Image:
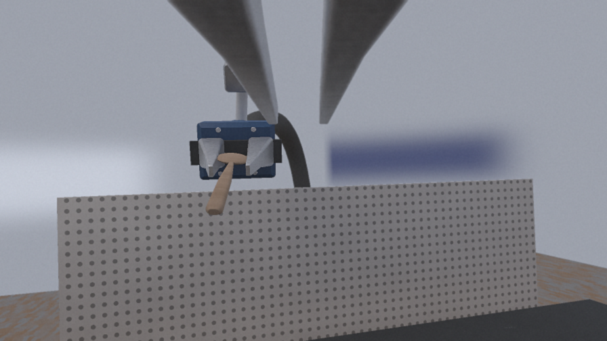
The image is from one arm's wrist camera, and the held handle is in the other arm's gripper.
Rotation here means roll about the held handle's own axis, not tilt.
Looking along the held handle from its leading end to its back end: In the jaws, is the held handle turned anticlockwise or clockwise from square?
Clockwise
